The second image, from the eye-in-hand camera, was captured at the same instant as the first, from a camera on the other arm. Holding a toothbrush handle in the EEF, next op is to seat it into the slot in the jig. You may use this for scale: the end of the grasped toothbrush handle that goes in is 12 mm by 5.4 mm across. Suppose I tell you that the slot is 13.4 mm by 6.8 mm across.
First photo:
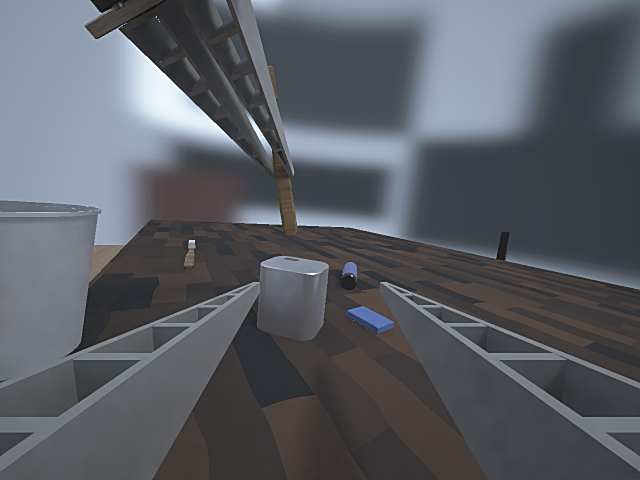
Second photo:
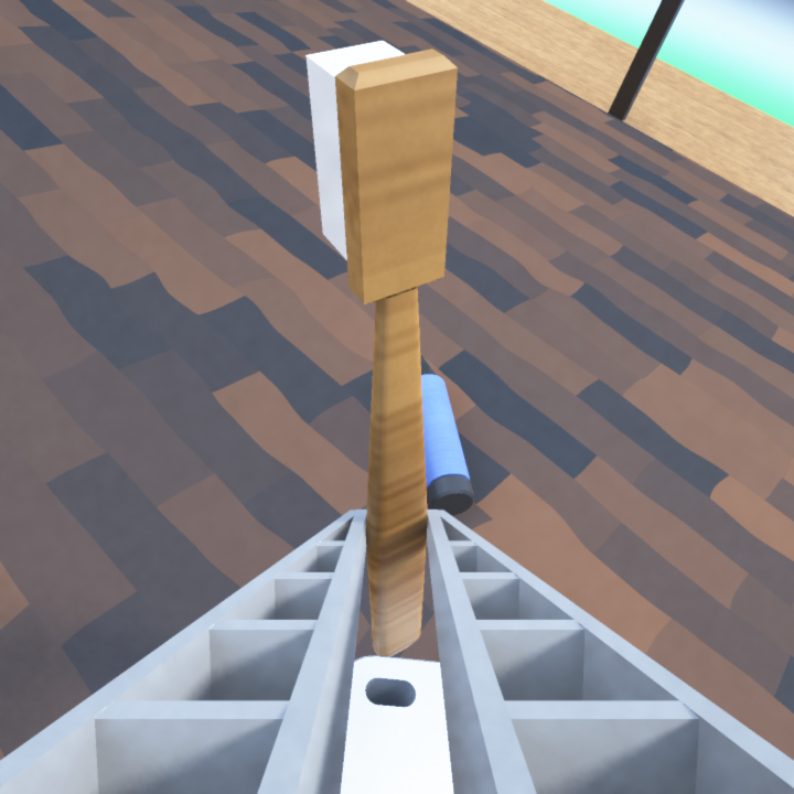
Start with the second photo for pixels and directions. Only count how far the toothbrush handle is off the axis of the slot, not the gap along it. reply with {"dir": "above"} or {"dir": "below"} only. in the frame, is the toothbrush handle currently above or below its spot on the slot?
{"dir": "above"}
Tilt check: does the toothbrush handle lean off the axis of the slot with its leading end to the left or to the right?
Right
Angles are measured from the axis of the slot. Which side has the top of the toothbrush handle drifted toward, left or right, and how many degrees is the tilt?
Left, 14.0°
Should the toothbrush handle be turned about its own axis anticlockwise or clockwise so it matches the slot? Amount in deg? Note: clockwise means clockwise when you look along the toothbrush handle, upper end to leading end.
29.6 deg clockwise
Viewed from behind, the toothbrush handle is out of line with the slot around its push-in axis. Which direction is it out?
Counterclockwise
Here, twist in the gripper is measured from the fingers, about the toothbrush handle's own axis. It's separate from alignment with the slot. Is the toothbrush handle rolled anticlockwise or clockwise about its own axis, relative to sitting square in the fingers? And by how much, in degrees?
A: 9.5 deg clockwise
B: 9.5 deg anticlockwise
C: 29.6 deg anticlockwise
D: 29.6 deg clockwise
C
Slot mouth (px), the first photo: (290, 259)
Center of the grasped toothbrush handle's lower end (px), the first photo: (291, 234)
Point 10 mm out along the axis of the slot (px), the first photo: (291, 247)
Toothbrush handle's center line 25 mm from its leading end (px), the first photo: (286, 204)
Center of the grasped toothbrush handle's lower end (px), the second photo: (396, 645)
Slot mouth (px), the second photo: (390, 692)
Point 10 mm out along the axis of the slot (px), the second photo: (400, 677)
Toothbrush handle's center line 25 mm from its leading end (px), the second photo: (396, 596)
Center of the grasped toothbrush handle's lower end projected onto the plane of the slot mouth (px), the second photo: (379, 675)
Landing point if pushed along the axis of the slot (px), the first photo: (289, 257)
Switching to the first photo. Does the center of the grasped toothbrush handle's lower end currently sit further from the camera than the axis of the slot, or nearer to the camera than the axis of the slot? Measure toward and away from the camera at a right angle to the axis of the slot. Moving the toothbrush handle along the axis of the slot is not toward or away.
Further
